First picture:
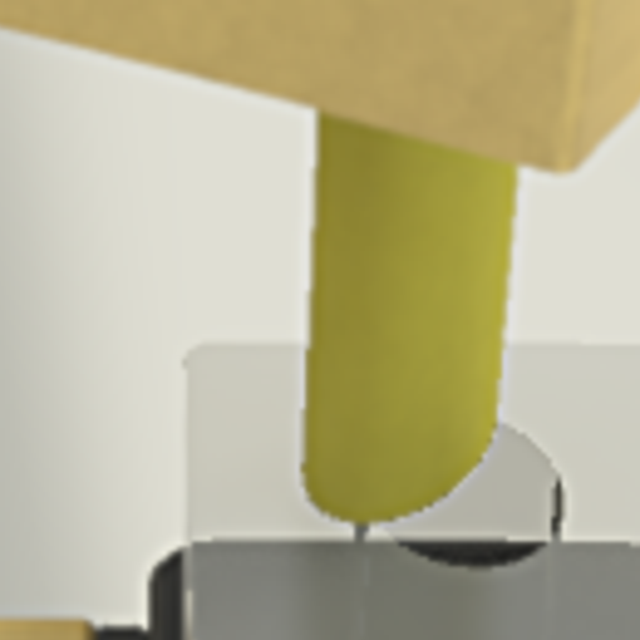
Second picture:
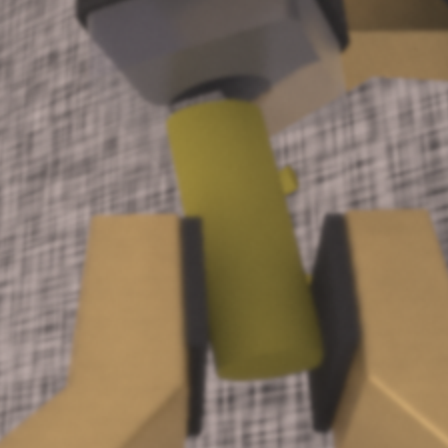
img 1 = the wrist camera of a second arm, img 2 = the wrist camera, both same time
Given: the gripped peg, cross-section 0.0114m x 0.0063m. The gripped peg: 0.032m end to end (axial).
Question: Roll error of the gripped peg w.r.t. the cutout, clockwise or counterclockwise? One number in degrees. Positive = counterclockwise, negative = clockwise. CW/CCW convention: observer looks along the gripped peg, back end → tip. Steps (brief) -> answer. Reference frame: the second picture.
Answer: Across its tip, its midline runs from (166, 123) to (261, 113)
Matched to the cutout, that would run from (170, 136) to (258, 99)
So it's rolled about 27° clockwise
Answer: -27

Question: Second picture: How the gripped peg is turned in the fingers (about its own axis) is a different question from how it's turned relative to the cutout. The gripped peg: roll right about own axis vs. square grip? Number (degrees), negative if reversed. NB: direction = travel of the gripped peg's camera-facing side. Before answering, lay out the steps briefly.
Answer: Across its tip, its midline runs from (166, 123) to (261, 113)
Square in the fingers, that would run from (166, 124) to (261, 112)
So it's rolled about 1° right
Answer: 1

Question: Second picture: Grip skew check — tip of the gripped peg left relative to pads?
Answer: Yes

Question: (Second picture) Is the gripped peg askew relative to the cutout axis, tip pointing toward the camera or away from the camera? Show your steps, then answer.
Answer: If it were straight, the gripped peg would be seen about 55° from end-on
It's seen about 52° from end-on
Its back end leans 55 - 52 = 3° toward the camera, so its tip points away from the camera
Answer: Away

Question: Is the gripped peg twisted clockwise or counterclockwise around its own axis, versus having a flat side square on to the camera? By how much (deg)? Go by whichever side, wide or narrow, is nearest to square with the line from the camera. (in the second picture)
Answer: 12° clockwise

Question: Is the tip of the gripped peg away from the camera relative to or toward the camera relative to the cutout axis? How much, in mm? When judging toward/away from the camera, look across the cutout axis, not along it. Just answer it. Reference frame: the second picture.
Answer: 2.6 mm away

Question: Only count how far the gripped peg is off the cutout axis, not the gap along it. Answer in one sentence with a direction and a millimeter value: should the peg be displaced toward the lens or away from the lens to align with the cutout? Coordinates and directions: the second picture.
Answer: It should be displaced 2.6 mm toward the lens.

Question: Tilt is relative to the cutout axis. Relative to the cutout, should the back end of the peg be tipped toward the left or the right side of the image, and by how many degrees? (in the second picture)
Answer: Toward the left side, 8 degrees

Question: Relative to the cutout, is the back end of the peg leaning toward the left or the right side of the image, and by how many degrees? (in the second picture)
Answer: Toward the right side, 8 degrees

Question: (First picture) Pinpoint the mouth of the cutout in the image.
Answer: (460, 483)

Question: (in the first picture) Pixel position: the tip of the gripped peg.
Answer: (401, 439)

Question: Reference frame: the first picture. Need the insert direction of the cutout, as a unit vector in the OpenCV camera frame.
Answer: [0.00, 0.86, 0.51]

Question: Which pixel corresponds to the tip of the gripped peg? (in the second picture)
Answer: (214, 118)

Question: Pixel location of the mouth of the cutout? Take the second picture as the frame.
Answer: (221, 98)

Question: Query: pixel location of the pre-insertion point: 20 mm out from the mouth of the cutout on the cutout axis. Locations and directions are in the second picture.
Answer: (231, 254)

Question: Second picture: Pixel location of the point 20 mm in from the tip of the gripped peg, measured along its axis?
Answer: (248, 265)

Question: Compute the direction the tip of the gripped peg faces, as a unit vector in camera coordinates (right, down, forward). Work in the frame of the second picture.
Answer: [-0.15, -0.82, 0.55]

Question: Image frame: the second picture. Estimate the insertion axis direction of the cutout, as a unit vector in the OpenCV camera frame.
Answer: [-0.02, -0.86, 0.50]

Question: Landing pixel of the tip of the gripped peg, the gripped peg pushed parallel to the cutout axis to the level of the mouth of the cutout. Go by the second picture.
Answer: (213, 112)

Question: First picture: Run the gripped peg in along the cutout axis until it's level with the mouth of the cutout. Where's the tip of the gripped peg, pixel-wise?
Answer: (400, 461)
